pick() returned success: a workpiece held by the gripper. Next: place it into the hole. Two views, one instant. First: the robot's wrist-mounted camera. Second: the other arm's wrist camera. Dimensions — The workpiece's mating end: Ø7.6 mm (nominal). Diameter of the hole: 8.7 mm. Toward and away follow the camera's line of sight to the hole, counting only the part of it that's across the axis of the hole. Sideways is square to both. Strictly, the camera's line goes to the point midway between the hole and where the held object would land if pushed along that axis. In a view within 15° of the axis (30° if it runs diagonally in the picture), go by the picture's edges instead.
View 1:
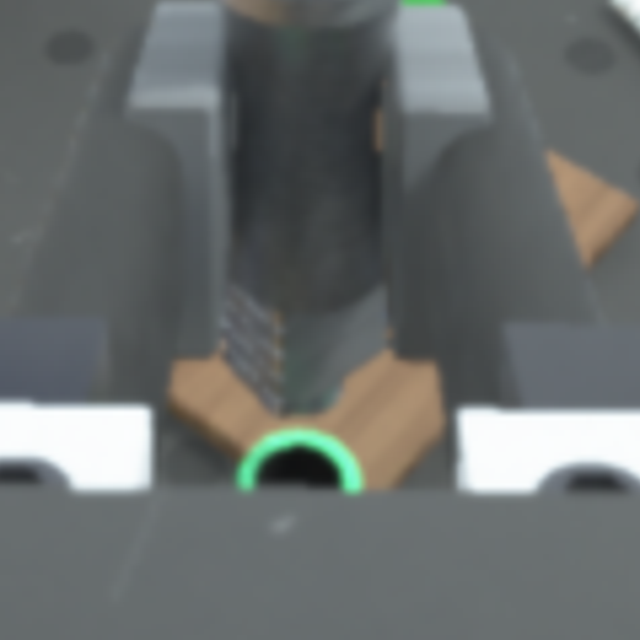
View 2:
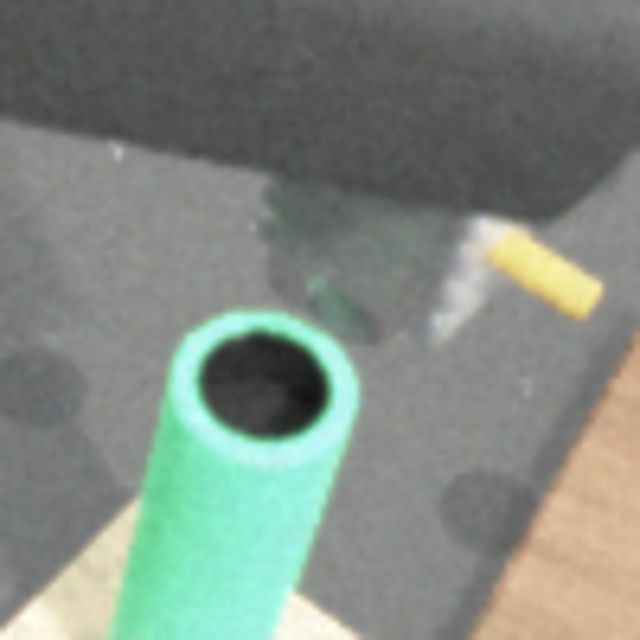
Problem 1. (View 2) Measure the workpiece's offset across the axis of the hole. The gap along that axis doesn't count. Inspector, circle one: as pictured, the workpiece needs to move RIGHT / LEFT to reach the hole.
Left

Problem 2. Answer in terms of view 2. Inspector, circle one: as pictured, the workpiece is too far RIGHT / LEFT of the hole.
Right

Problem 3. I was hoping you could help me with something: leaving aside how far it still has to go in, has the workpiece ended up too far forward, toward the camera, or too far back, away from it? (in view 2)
back

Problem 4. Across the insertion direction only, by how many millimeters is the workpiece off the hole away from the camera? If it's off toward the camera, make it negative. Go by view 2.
+1.9 mm
